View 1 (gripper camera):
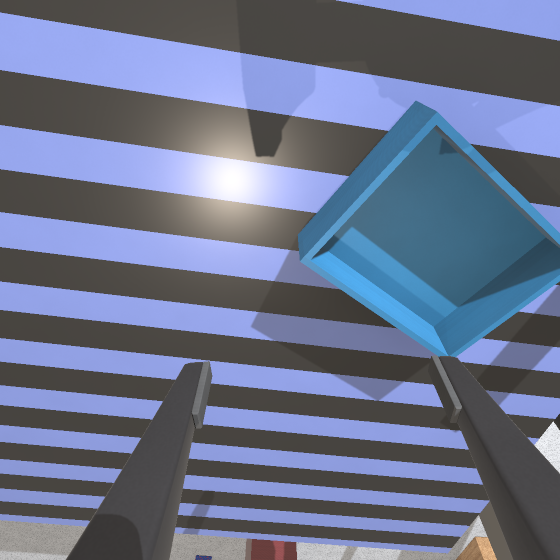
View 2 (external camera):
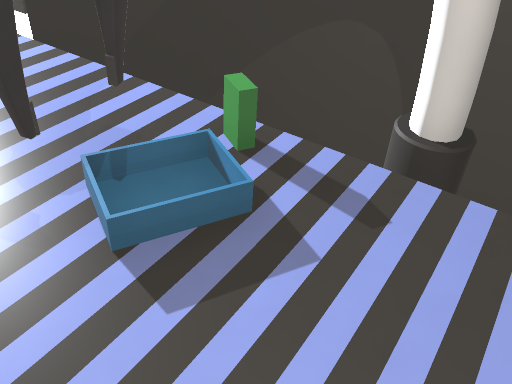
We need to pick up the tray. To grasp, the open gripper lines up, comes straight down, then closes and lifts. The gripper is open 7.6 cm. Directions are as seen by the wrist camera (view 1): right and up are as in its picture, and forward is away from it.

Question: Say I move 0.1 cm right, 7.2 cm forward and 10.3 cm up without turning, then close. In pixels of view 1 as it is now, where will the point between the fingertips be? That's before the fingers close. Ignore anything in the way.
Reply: (308, 143)

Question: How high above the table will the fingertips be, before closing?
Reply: 1.0 cm

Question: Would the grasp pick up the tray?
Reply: No.

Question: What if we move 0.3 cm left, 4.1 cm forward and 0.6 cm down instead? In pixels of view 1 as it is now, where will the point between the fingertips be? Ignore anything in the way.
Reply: (302, 359)
